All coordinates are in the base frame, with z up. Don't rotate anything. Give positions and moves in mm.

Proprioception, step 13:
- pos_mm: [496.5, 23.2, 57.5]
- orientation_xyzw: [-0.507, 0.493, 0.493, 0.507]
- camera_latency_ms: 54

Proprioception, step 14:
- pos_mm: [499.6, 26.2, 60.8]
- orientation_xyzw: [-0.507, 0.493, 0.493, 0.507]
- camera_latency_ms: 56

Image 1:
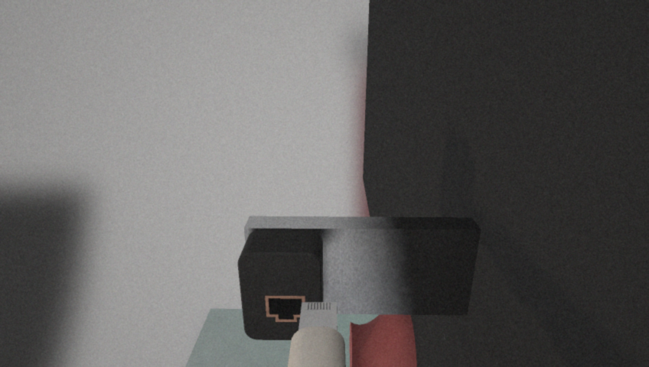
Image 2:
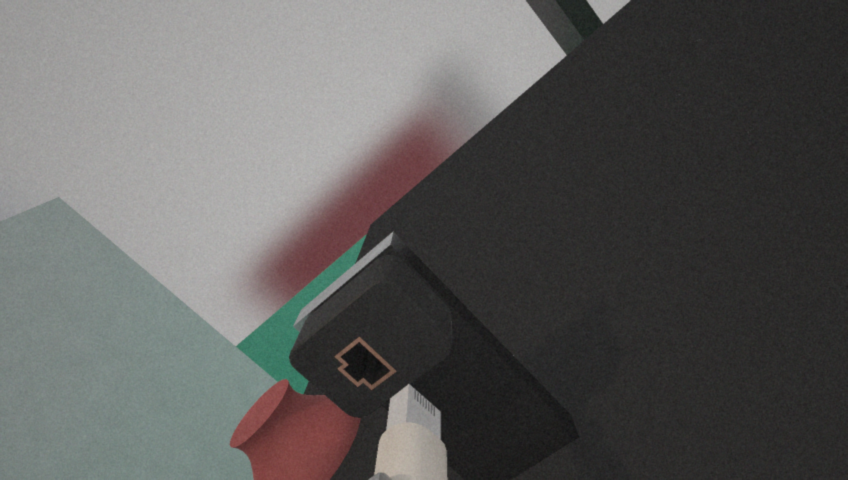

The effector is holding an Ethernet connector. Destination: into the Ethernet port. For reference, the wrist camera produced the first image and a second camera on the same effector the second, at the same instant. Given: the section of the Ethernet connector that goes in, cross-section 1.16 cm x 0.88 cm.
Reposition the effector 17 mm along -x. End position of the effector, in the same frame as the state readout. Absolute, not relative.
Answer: [482.6, 26.2, 60.8]
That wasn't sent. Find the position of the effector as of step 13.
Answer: [496.5, 23.2, 57.5]
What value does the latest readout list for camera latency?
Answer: 56 ms
